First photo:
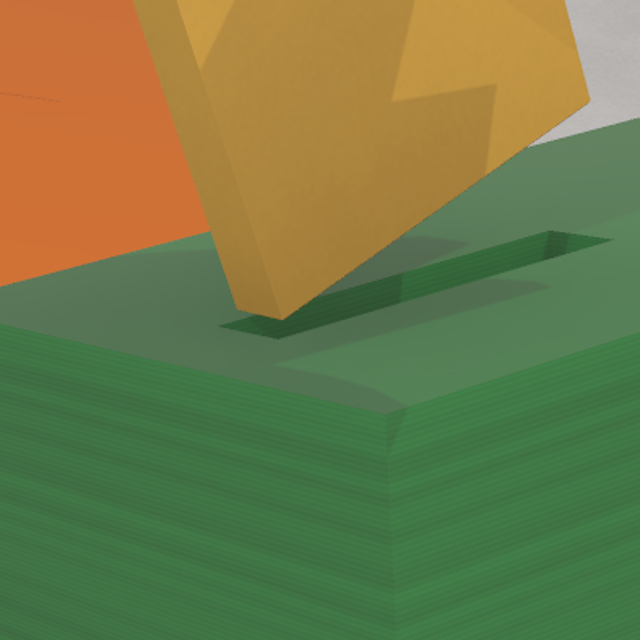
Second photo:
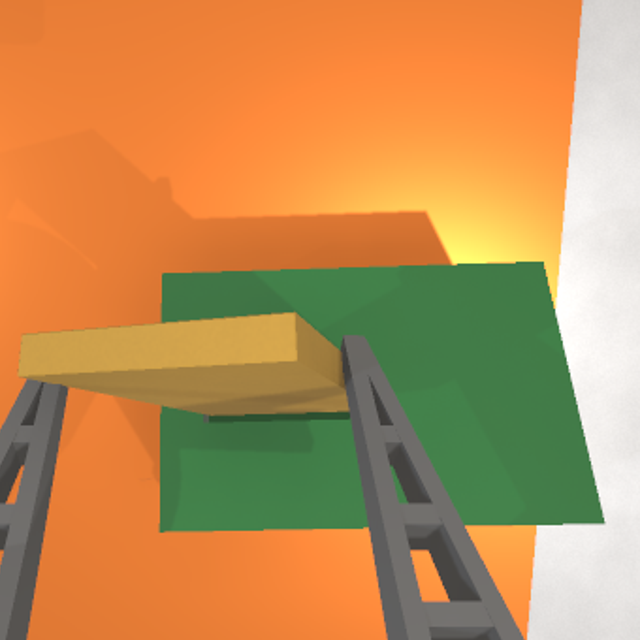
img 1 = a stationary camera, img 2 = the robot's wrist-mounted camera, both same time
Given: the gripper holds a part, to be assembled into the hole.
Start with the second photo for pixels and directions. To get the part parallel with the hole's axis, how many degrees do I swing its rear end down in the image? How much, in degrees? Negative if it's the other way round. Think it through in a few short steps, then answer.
Tip at (291, 399)
50 mm back along its center line: (231, 377)
If it were straight, that would be at (309, 371)
The difference has a component of 4.0 px down in the image
At about 5.17 px/mm, that's 4.0 / 5.17 = 0.8 mm
Its rear end leans asin(0.8 / 50) = 1° that way, so its tip points up in the image
Answer: -1
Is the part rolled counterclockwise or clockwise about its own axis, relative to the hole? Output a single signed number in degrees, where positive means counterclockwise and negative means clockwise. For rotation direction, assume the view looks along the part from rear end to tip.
-1
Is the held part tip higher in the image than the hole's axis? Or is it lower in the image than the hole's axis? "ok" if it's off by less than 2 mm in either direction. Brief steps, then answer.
Tip at (291, 399), hole at (289, 403)
Gap along the axis ≈ 8.1 mm
Pushed straight in, it lands at (289, 403)
Its miss has a component of 0.5 px up in the image
Scale that way ≈ 3.78 px/mm
Offset = 0.5 / 3.78 = 0.1 mm
Answer: ok
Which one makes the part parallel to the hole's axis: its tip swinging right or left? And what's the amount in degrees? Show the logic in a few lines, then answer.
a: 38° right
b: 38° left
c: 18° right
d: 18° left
Tip at (291, 399)
50 mm back along its center line: (231, 377)
If it were straight, that would be at (309, 371)
The difference has a component of 77.9 px left
At about 5.05 px/mm, that's 77.9 / 5.05 = 15.4 mm
Its rear end leans asin(15.4 / 50) = 18° that way, so its tip points right
Answer: d
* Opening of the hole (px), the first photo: (421, 281)
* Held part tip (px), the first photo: (418, 204)
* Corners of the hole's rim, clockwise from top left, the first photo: (217, 326), (549, 230), (614, 239), (278, 339)
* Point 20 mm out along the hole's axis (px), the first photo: (412, 89)
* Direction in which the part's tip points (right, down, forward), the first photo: [0.36, 0.83, 0.43]
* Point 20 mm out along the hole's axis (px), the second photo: (294, 394)
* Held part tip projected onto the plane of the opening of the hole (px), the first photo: (421, 281)
